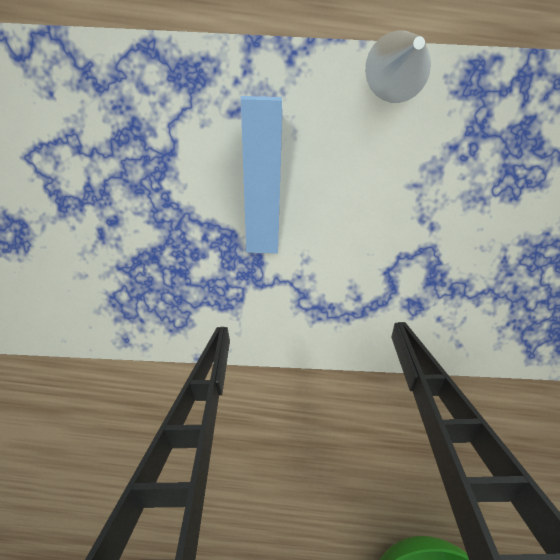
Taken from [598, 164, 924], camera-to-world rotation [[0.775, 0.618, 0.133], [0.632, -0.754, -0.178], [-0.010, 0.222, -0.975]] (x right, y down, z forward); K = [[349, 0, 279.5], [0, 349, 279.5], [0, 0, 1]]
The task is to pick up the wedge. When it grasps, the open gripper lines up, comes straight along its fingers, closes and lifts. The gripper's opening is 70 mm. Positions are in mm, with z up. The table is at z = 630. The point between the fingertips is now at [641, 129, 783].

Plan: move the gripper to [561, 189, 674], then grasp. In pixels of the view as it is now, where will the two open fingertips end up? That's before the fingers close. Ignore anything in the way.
[213, 137] and [317, 133]

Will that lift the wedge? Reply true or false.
false

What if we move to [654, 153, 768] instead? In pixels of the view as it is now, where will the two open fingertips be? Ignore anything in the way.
[287, 300] and [438, 296]

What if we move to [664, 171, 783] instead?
[331, 293] and [501, 288]

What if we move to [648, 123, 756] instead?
[239, 330] and [377, 327]

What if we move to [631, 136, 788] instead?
[217, 310] and [389, 305]
